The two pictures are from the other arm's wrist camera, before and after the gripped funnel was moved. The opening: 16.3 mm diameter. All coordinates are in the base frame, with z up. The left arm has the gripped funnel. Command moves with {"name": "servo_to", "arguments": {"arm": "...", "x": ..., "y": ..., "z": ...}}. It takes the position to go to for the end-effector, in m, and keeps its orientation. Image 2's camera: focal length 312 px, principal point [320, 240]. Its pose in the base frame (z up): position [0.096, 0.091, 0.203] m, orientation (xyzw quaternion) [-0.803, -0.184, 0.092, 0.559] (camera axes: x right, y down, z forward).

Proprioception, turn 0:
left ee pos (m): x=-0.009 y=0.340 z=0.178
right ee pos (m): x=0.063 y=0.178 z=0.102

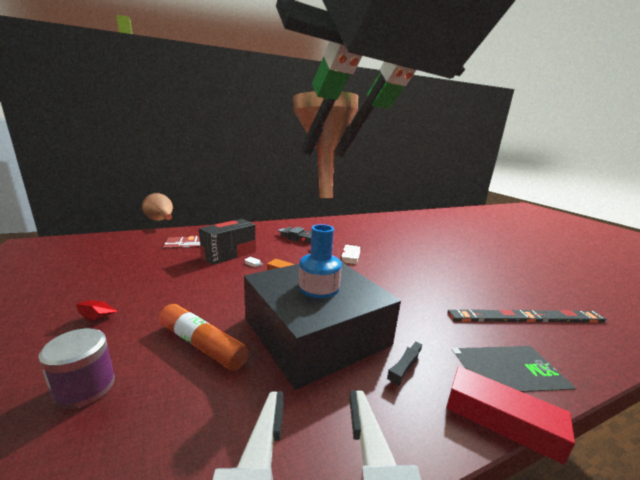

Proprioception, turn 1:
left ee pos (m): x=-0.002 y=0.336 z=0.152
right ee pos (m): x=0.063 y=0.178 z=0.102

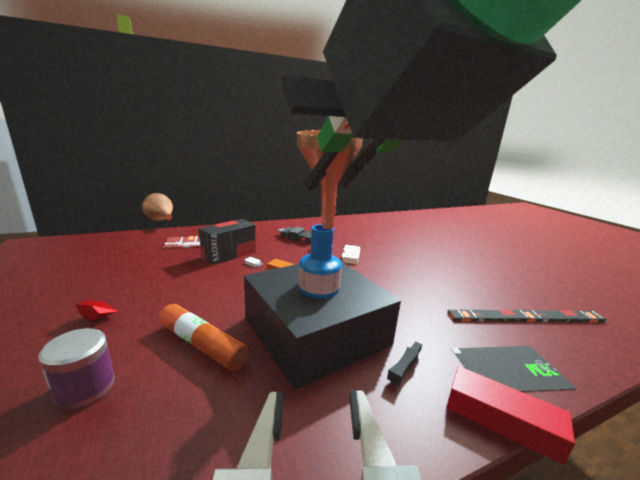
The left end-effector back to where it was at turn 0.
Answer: {"name": "servo_to", "arguments": {"arm": "left", "x": -0.009, "y": 0.340, "z": 0.178}}
